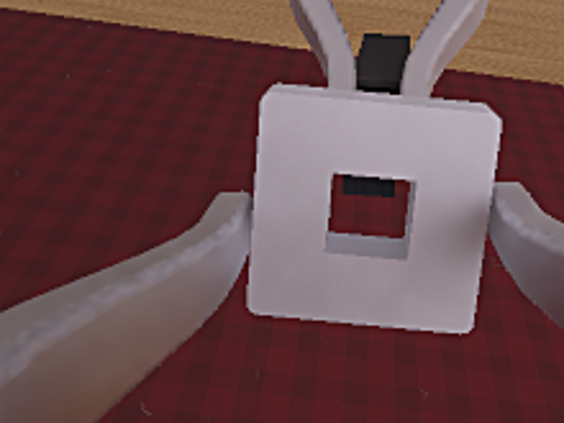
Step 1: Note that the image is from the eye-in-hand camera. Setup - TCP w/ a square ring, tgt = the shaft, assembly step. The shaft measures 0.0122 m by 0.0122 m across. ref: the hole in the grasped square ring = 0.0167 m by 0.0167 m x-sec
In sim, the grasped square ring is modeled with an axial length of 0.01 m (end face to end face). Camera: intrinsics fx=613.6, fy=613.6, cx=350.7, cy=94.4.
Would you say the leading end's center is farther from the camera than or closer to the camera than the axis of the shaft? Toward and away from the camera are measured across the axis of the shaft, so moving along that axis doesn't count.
Farther
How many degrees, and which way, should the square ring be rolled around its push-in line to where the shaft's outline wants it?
3° counterclockwise.
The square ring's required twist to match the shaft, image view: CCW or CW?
CCW
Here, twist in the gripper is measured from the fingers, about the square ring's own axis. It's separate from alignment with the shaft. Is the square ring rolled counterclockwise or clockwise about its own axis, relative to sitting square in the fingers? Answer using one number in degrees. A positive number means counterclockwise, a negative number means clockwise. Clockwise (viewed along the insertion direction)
-8
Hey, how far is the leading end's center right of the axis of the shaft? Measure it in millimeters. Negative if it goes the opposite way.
1
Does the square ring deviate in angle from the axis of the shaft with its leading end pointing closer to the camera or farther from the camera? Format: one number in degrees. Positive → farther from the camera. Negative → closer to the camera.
9
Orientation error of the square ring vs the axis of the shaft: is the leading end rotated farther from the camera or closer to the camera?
Farther
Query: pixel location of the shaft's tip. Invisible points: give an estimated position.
(368, 172)
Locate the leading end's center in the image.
(369, 199)
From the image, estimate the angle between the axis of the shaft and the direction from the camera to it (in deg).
26
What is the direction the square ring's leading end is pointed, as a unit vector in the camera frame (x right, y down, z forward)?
[0.02, -0.18, 0.98]
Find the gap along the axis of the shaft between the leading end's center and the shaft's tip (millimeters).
10
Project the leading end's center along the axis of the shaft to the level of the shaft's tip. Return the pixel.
(372, 177)
